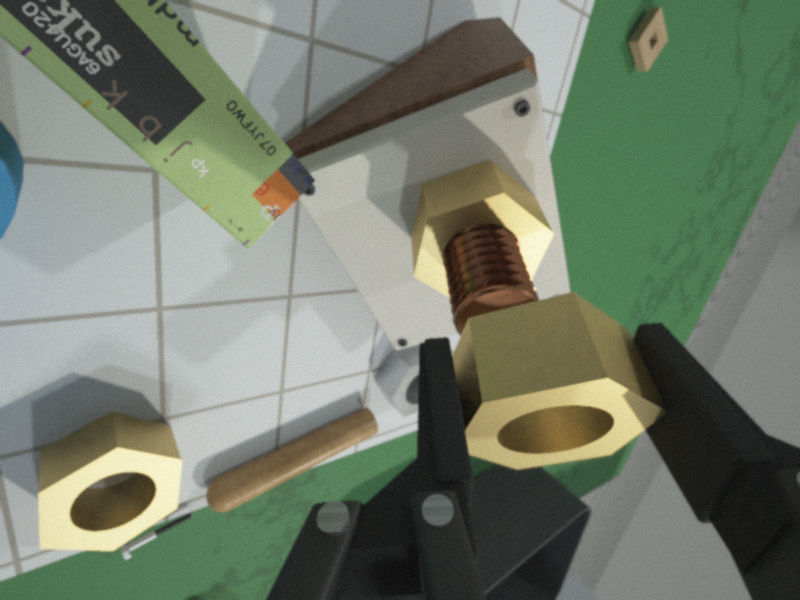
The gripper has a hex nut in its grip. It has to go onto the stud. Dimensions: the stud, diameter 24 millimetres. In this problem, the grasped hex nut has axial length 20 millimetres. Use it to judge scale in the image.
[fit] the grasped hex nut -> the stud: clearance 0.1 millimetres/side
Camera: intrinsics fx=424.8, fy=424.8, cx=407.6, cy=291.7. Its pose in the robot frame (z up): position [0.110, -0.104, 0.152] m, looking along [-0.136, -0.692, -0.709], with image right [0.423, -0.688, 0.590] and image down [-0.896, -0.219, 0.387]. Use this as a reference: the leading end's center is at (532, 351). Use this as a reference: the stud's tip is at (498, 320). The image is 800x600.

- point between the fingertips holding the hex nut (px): (538, 361)
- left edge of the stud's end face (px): (458, 331)
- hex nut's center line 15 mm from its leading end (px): (547, 408)
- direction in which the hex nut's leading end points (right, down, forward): [-0.03, -0.75, 0.67]
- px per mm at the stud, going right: 3.9
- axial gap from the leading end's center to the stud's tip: 11.2 mm
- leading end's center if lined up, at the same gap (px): (507, 354)
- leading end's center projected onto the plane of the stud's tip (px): (521, 317)
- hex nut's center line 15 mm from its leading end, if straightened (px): (549, 405)
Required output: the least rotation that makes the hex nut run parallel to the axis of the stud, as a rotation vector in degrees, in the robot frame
[-2, 3, -2]
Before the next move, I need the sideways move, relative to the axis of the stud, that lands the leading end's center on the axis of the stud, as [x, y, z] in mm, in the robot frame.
[-3.3, 3.7, -3.5]
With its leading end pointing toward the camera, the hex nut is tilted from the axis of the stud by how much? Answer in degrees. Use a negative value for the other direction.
4.1
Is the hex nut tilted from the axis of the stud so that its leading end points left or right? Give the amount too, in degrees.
1.9° right
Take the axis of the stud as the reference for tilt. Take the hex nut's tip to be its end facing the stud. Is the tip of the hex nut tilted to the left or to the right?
The tip is tilted to the right.
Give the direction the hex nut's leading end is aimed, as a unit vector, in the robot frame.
[0.56, -0.27, -0.78]
